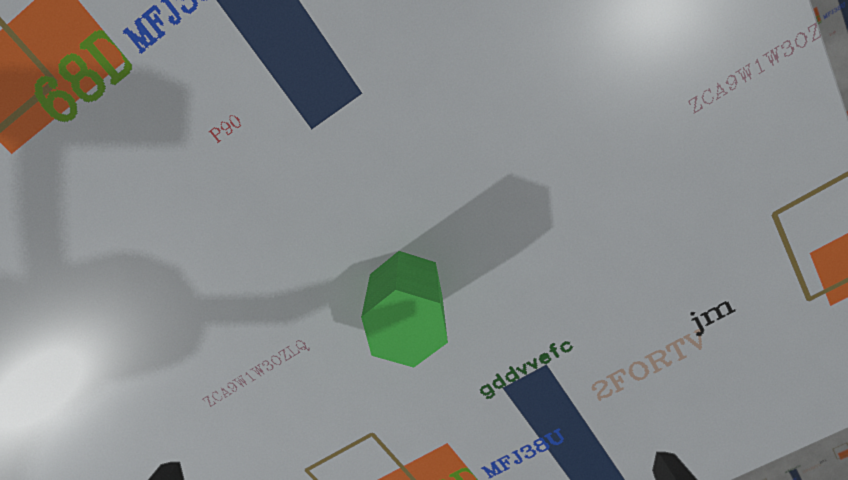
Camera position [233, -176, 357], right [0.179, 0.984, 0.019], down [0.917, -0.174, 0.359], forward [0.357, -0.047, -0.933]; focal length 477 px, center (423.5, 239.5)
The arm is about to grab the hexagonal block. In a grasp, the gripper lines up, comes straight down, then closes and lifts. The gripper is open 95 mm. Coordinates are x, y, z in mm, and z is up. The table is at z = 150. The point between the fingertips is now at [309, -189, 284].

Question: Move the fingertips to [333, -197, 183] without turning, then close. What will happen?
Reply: It's held firmly, and lifts cleanly.
